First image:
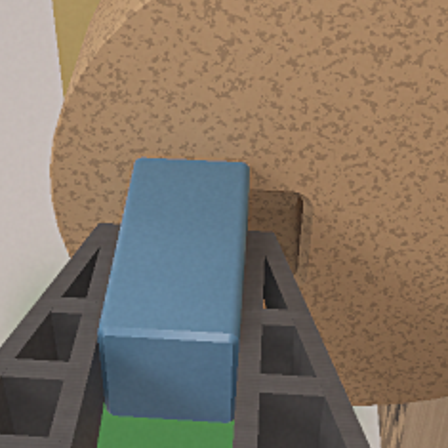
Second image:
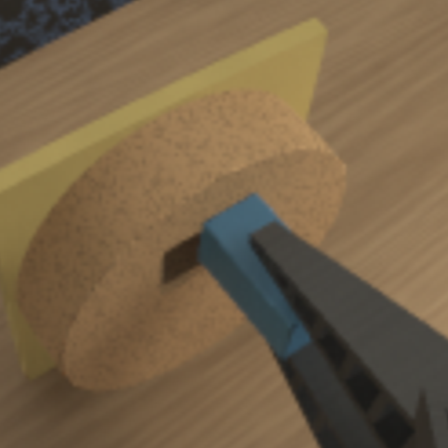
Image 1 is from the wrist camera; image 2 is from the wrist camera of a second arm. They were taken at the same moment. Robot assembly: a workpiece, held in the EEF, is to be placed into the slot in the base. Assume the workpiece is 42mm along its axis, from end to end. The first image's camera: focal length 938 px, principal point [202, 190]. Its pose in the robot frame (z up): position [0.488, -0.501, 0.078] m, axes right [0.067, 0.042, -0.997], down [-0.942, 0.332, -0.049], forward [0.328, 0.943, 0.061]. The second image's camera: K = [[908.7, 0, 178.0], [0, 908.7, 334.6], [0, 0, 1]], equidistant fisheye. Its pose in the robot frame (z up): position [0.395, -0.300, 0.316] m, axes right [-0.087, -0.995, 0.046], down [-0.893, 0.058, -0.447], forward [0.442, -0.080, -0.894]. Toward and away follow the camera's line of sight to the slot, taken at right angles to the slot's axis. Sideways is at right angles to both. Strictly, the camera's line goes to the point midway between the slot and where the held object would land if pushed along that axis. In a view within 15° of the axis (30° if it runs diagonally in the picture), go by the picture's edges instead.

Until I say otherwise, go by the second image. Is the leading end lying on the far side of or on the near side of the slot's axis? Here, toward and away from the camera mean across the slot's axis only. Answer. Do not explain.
near side
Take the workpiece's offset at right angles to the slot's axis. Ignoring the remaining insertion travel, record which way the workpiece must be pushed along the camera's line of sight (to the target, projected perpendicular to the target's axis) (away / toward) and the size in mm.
Away, 4.3 mm
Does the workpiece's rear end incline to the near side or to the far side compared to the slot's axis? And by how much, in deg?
0°
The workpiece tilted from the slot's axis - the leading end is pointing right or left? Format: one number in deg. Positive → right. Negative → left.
-1
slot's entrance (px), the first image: [240, 241]
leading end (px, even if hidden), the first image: [192, 201]
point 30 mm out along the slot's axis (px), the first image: [232, 366]
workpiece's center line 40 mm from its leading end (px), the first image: [170, 372]
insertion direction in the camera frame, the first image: [0.08, -0.65, 0.76]
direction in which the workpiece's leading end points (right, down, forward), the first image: [0.08, -0.64, 0.77]
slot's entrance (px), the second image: [196, 255]
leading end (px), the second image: [225, 225]
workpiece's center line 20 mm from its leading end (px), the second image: [267, 272]
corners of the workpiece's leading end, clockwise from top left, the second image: [202, 222], [253, 192], [246, 227], [198, 256]
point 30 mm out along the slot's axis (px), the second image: [255, 329]
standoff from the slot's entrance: 0.0003 m
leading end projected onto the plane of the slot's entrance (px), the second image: [224, 224]
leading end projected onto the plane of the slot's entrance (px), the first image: [192, 199]
